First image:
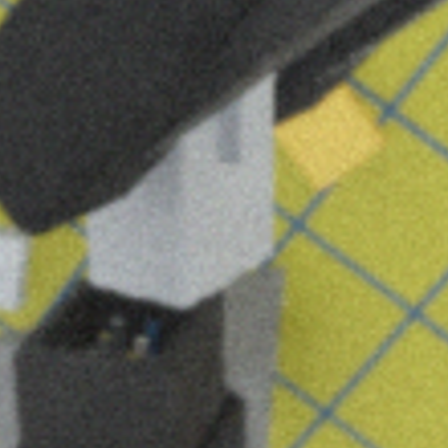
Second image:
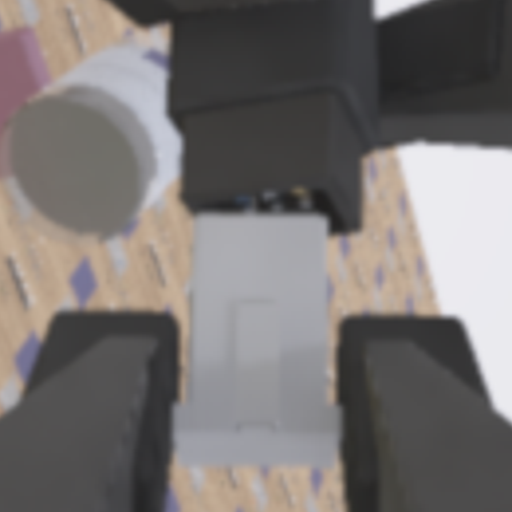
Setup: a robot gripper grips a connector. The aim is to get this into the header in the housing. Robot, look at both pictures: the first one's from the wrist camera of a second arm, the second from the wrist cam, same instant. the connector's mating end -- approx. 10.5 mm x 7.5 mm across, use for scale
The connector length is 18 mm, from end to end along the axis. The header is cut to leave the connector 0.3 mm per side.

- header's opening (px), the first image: (122, 317)
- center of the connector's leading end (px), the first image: (183, 271)
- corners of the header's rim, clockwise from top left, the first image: (91, 281), (205, 291), (158, 358), (33, 345)
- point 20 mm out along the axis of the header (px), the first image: (110, 9)
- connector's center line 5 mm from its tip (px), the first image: (181, 196)
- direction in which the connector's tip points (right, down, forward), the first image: [0.02, 0.92, 0.40]
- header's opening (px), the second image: (273, 218)
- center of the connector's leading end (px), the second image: (259, 234)
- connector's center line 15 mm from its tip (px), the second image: (257, 413)
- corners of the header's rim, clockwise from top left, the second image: (193, 205), (323, 186), (349, 230), (226, 247)
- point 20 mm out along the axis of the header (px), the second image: (270, 448)
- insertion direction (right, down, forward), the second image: [0.01, -0.87, 0.50]
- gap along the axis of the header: 4 mm
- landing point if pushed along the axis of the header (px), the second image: (260, 194)
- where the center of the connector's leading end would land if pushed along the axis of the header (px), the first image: (184, 324)

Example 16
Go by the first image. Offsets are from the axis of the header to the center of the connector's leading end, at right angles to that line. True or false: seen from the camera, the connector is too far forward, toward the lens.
True

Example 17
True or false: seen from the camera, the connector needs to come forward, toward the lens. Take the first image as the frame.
False

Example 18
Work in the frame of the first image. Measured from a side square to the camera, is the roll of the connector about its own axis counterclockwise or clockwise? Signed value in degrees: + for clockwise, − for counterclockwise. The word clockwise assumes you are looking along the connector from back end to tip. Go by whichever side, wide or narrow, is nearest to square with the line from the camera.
34

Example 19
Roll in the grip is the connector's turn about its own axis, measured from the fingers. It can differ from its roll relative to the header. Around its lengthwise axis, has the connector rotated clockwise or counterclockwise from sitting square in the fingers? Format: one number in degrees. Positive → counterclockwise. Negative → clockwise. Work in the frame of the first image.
0

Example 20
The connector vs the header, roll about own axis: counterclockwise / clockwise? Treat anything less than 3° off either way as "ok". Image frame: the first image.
clockwise

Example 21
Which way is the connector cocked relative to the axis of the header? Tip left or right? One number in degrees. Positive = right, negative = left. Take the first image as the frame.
0

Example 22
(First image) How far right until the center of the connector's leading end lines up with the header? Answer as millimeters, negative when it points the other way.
-4

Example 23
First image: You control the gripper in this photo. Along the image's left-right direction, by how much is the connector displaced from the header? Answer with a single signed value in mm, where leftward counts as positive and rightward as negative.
-4 mm
